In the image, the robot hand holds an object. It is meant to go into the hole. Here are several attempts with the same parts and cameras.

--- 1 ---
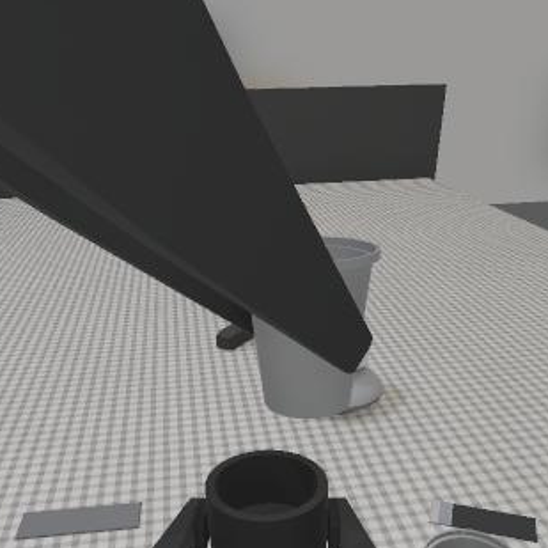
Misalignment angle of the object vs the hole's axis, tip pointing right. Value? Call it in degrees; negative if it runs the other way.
-0.1

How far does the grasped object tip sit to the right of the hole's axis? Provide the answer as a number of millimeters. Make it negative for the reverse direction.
+10.8

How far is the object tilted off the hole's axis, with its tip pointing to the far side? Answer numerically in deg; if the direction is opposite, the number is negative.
-2.2
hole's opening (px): (266, 482)

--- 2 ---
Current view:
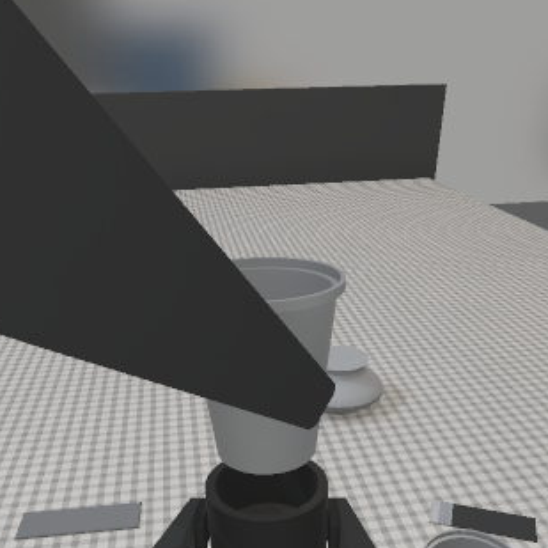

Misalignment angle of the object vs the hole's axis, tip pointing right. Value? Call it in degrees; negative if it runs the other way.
+0.1

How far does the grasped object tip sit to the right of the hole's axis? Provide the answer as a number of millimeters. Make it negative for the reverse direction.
+0.4

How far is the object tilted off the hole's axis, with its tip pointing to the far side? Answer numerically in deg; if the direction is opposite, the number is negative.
-0.1
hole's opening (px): (266, 482)

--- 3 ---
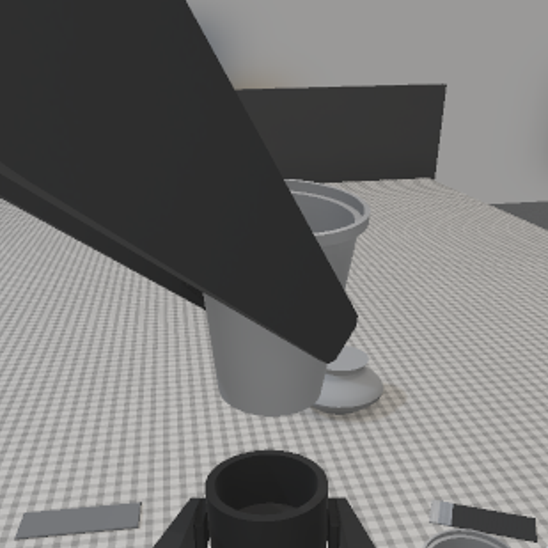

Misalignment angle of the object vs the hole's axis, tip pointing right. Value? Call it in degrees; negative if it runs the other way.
-3.1

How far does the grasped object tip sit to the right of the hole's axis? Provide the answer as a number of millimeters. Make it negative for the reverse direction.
+1.6

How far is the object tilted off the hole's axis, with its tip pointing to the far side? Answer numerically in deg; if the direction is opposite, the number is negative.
+8.5
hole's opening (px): (266, 482)

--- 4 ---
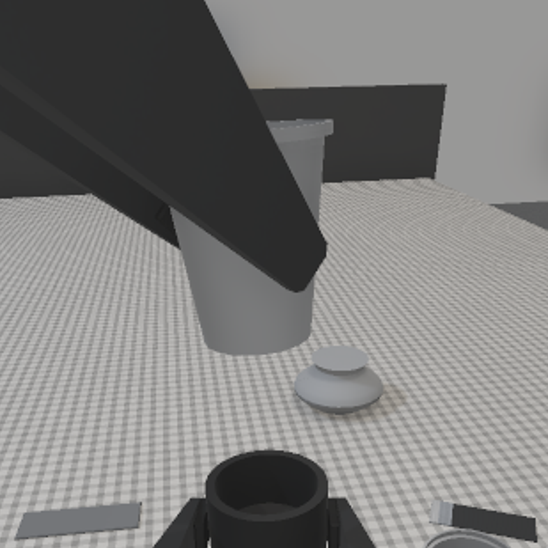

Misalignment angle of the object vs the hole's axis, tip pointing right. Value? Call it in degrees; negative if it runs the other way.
+2.8

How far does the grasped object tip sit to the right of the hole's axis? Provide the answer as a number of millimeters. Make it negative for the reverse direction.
-0.7

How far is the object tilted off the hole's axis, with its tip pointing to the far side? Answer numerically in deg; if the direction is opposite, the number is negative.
+0.4
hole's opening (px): (266, 482)

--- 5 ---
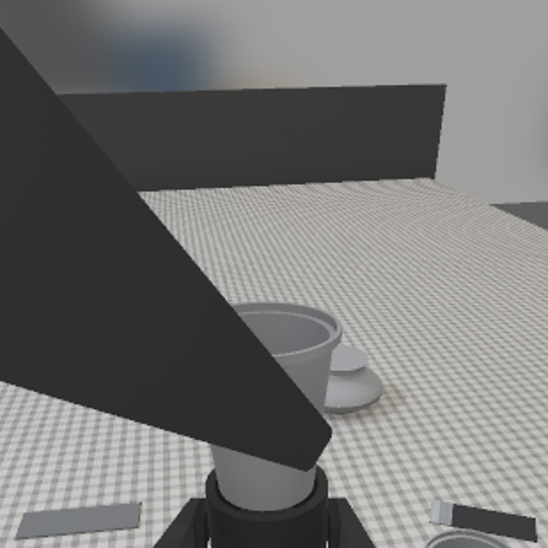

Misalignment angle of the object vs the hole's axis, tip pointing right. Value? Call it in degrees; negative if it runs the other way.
0.0

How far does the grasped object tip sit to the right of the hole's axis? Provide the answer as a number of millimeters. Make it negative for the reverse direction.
0.0

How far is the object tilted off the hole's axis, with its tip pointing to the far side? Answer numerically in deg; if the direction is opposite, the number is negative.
0.0
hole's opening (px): (266, 482)

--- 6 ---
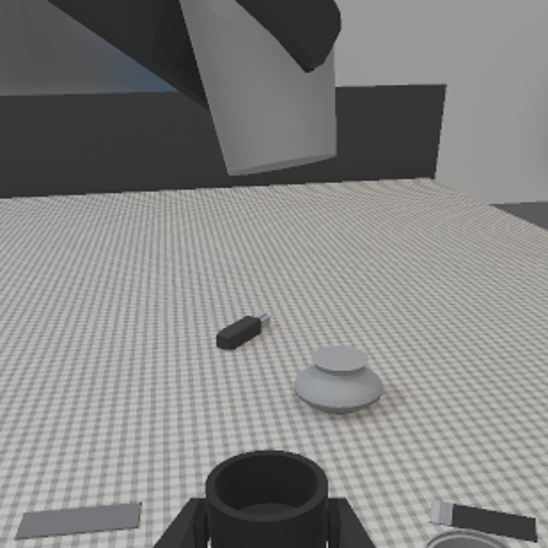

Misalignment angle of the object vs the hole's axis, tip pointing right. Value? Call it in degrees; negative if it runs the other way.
+8.1

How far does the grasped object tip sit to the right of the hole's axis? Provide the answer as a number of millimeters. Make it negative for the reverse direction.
+5.4

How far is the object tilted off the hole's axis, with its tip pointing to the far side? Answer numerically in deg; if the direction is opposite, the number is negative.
-8.8
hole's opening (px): (266, 482)
